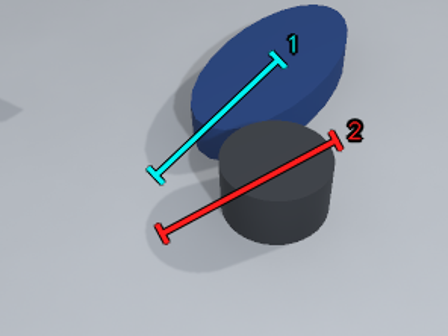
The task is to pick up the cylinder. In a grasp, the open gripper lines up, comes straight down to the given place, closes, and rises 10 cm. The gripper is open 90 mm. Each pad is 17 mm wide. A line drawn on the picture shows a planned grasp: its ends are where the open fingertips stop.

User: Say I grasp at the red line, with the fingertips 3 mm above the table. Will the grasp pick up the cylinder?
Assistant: Yes.
